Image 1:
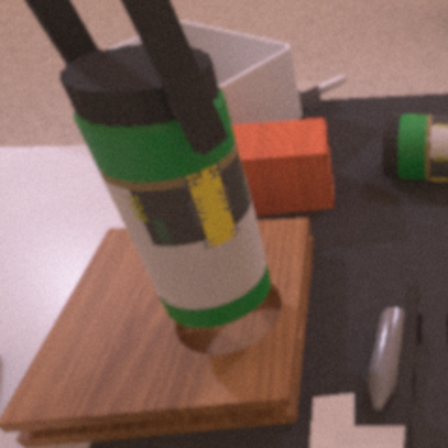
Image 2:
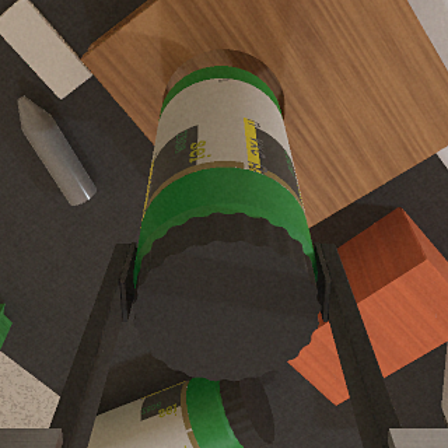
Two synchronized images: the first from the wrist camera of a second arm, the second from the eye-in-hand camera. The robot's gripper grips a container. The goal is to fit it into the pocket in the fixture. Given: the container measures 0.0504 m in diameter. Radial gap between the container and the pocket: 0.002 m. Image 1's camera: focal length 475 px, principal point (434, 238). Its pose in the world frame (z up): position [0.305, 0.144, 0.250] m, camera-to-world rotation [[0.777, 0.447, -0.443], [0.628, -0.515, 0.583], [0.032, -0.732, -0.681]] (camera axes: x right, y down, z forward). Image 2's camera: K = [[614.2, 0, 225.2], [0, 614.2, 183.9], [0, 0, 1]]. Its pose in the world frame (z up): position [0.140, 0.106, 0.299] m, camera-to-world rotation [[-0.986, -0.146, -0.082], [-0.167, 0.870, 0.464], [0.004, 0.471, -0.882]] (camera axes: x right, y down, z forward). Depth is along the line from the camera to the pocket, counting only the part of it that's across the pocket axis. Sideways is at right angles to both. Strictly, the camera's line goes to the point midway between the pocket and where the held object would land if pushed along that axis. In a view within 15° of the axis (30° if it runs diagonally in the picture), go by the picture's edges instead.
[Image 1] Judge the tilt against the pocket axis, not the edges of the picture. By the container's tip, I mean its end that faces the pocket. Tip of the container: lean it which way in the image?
Right
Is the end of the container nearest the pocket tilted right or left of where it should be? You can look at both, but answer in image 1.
left
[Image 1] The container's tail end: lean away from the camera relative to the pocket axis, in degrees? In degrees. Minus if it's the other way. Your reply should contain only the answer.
2
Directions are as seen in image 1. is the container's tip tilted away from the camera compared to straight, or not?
no
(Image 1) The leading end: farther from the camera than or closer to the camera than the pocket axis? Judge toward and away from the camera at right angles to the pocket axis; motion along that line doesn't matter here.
Closer
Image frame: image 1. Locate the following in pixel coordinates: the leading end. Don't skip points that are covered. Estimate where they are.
(220, 292)
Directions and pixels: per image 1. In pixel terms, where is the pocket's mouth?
(229, 311)
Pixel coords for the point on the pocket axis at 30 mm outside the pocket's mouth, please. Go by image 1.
(214, 273)
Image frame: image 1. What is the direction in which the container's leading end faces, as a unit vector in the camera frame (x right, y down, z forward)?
[-0.04, 0.77, 0.64]
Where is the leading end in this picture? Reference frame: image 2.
(220, 122)
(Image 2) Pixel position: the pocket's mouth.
(223, 109)
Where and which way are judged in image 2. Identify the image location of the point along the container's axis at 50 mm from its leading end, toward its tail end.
(222, 184)
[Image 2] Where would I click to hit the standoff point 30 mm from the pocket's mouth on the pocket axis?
(223, 136)
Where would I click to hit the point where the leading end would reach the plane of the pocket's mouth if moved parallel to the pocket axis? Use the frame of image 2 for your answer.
(220, 106)
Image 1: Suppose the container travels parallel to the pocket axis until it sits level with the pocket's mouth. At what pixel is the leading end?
(229, 314)
